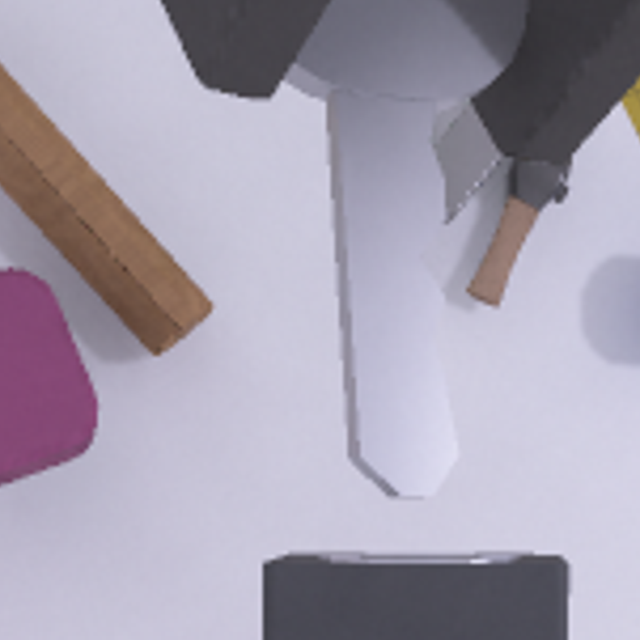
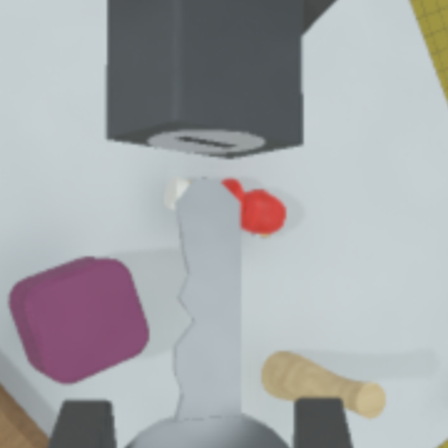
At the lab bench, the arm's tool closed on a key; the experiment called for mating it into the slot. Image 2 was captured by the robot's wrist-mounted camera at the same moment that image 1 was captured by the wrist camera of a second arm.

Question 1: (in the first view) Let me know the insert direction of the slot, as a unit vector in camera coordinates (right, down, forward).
[0.00, 1.00, 0.03]
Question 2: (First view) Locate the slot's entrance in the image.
[420, 558]
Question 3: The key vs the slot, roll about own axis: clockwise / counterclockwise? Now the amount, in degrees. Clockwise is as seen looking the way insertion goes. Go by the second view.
counterclockwise, 28°
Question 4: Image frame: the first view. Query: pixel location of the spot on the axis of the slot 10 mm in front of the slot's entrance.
[420, 424]
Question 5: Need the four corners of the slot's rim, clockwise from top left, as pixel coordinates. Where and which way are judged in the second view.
[172, 138], [184, 135], [239, 145], [226, 147]
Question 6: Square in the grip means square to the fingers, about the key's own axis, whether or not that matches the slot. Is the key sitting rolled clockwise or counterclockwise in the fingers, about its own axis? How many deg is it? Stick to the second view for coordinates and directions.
clockwise, 15°
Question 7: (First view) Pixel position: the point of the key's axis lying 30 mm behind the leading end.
[385, 105]
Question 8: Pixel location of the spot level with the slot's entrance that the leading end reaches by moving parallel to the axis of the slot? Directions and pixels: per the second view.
[205, 144]
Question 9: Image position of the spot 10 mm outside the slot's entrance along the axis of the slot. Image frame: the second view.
[206, 220]
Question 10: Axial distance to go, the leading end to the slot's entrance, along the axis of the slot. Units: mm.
4.6 mm
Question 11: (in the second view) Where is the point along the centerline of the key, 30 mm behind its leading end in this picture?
[205, 413]
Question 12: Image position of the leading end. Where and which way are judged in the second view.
[204, 179]
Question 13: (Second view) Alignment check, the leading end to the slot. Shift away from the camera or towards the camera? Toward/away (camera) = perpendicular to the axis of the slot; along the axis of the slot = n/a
towards
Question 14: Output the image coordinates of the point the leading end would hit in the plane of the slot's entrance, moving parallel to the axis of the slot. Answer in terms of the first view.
[411, 557]
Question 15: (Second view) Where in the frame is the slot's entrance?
[206, 142]
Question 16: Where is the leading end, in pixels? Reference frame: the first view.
[411, 496]
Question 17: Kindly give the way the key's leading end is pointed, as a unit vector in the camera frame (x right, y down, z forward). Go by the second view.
[0.00, -1.00, 0.01]
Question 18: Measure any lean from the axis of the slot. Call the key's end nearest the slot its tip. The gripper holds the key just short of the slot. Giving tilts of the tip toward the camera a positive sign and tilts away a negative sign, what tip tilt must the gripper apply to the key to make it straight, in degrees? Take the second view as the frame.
-6°
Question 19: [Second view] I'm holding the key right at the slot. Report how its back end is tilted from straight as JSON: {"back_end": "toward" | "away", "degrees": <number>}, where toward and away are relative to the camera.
{"back_end": "away", "degrees": 6}
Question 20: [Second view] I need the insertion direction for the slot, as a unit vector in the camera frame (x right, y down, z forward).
[-0.01, -0.99, 0.11]
